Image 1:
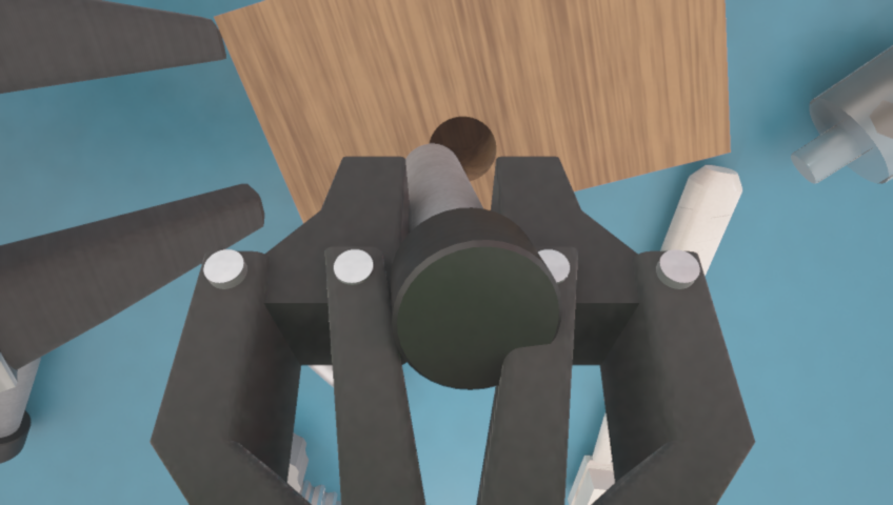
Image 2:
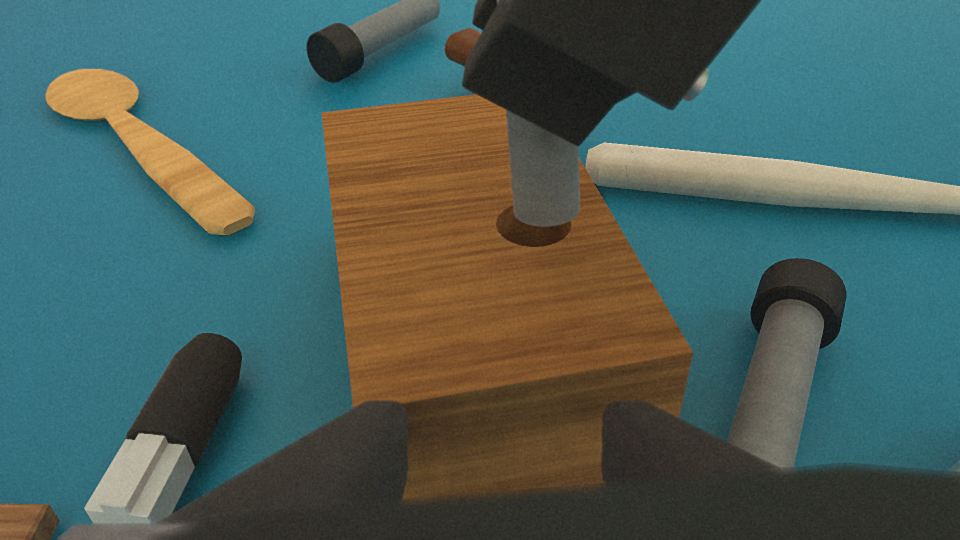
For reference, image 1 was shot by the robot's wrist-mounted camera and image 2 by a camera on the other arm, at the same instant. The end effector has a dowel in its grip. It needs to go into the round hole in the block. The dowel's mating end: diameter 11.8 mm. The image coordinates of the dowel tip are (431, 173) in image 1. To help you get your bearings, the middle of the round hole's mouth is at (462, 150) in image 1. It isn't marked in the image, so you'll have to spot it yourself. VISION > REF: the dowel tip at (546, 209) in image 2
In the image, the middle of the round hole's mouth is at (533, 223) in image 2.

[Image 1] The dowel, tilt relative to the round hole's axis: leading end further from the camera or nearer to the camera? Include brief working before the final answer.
Leading end at (431, 173)
50 mm back along its center line: (467, 286)
If it were straight, that would be at (424, 316)
The difference has a component of 26.8 px nearer to the camera
At about 7.12 px/mm, that's 26.8 / 7.12 = 3.8 mm
Its rear end leans asin(3.8 / 50) = 4° that way, so its leading end points further from the camera
So: further
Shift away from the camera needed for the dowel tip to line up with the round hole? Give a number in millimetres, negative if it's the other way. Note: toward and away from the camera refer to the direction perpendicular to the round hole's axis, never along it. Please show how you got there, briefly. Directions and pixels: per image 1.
Image 1: leading end at (431, 173), round hole at (462, 150)
Image 2: leading end at (546, 209), round hole at (533, 223)
Let g be the gap along the axis, d the offset away from image 1's camera, and s the offset to the right in image 1
s ≈ -6.4 mm
In image 1 it looks 3.8 mm out along the axis: 0.3 g + 0.95 d + 0.08 s = 3.8
In image 2 it looks 2.6 mm out along the axis: 0.8 g + 0.02 d + 0.59 s = 2.6
Solving: g = 7.9 mm, d = 2.0 mm
So: -2.0
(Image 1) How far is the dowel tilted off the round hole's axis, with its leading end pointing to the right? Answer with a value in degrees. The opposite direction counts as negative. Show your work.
Leading end at (431, 173)
50 mm back along its center line: (467, 286)
If it were straight, that would be at (424, 316)
The difference has a component of 44.0 px to the right
At about 8.46 px/mm, that's 44.0 / 8.46 = 5.2 mm
Its rear end leans asin(5.2 / 50) = 6° that way, so its leading end points to the left
So: -6
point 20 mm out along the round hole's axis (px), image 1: (466, 184)
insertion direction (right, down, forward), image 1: [-0.01, -0.47, 0.88]
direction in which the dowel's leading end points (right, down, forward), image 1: [-0.11, -0.40, 0.91]
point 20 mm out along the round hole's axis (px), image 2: (536, 131)
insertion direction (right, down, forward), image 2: [0.02, 0.77, 0.64]
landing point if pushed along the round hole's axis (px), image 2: (545, 244)
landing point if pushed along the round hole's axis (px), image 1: (432, 160)
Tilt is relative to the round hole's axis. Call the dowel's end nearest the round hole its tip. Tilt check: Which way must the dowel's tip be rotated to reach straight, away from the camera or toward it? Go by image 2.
The tip must be rotated 6° away from the camera.
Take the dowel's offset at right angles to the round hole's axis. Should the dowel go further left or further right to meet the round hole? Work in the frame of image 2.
left
